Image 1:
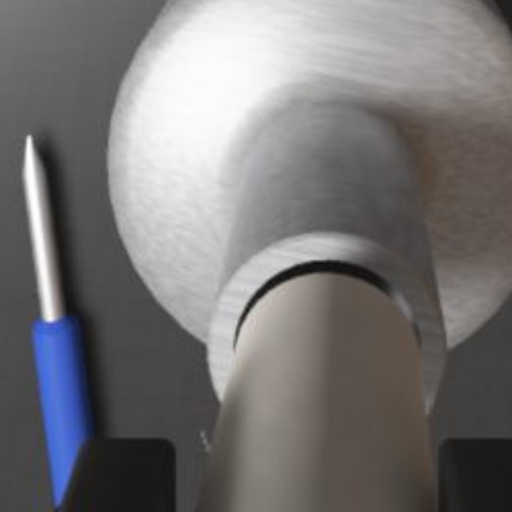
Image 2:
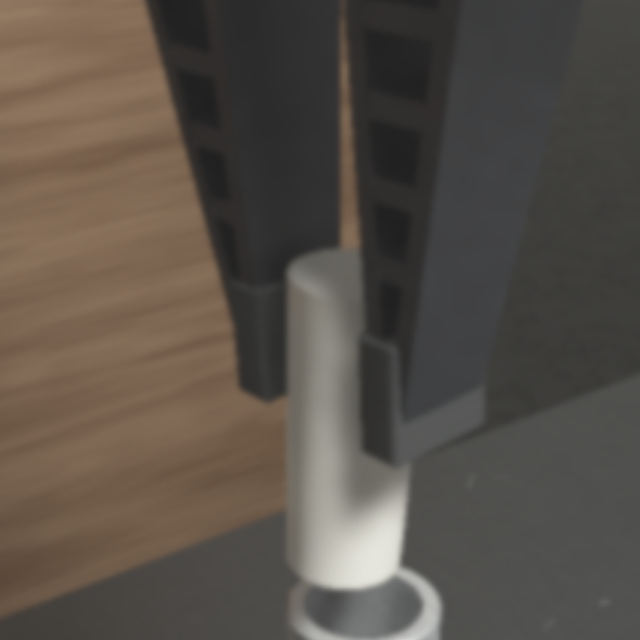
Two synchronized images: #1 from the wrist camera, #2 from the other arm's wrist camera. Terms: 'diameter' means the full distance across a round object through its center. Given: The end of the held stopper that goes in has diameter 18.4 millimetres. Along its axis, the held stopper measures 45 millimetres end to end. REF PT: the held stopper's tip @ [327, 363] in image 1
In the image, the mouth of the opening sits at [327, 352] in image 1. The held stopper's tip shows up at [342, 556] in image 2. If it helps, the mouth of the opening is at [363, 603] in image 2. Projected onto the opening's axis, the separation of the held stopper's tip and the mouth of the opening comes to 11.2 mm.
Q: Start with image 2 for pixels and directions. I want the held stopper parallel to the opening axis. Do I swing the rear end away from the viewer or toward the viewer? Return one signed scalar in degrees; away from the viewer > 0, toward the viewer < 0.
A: -0.5
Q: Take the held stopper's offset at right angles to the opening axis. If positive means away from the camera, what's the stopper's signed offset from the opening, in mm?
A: -3 mm
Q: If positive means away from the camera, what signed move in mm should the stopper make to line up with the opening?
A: +3 mm
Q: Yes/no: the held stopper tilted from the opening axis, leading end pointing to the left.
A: yes
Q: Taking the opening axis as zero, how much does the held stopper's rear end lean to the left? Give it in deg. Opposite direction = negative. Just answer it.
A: -3.0
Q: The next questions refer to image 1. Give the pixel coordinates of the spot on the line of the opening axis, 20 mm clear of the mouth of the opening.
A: [325, 463]
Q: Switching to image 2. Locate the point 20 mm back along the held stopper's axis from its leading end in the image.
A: [350, 441]
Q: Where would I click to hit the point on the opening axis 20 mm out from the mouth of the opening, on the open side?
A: [364, 497]
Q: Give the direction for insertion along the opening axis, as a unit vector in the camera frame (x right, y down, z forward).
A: [0.02, 0.82, 0.57]
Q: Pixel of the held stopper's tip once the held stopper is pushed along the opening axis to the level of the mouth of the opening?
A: [342, 614]
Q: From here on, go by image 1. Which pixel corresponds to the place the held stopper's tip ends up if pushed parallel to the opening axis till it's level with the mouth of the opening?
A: [328, 309]
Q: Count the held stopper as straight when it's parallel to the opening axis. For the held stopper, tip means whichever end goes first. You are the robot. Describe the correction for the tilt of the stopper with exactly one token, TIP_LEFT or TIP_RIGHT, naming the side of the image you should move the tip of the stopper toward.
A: TIP_LEFT
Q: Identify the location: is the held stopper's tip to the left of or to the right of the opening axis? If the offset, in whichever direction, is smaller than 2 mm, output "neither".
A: neither
